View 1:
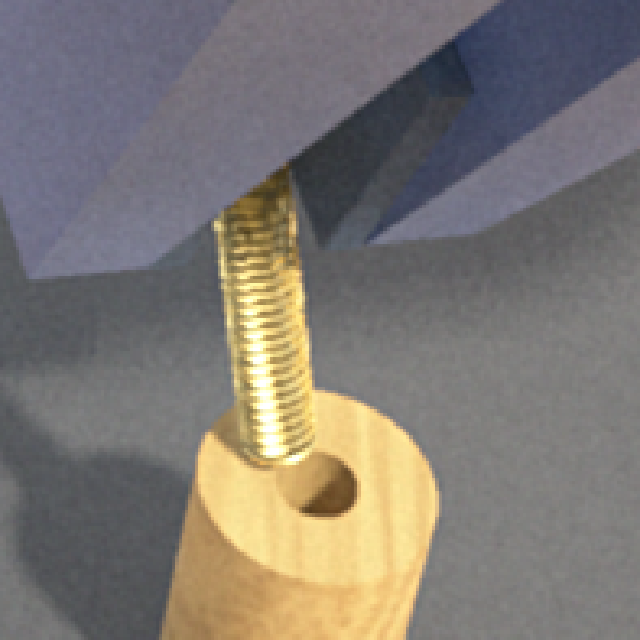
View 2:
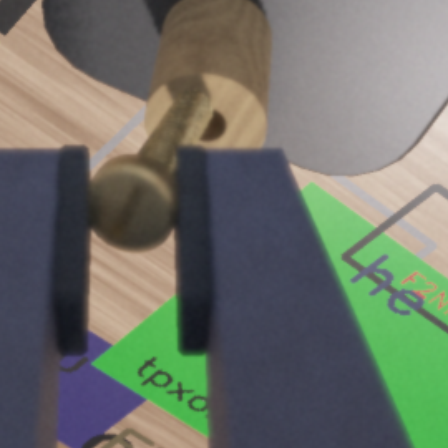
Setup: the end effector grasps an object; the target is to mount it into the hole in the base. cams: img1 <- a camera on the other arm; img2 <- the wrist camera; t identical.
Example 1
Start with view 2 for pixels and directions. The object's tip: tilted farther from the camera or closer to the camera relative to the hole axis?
Farther
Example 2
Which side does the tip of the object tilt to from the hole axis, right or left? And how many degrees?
9° right
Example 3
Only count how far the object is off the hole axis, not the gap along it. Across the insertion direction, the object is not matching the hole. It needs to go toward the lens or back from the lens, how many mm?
Back from the lens, 2.3 mm.
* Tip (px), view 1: [279, 442]
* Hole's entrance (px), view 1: [317, 484]
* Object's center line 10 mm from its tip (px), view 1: [261, 279]
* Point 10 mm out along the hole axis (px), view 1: [349, 348]
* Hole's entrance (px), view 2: [204, 124]
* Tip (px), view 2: [193, 108]
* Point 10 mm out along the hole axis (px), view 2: [196, 189]
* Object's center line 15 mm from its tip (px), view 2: [155, 167]
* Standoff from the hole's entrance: 0.7 mm
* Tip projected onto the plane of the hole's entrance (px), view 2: [194, 104]
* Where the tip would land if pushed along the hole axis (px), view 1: [277, 452]
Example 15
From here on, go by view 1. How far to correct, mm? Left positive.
-2.3 mm
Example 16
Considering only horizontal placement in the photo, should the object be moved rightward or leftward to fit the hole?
It should be moved rightward.
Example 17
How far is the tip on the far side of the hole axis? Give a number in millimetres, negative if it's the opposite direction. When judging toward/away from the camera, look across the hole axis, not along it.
1.3
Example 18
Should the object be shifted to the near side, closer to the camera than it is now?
Yes
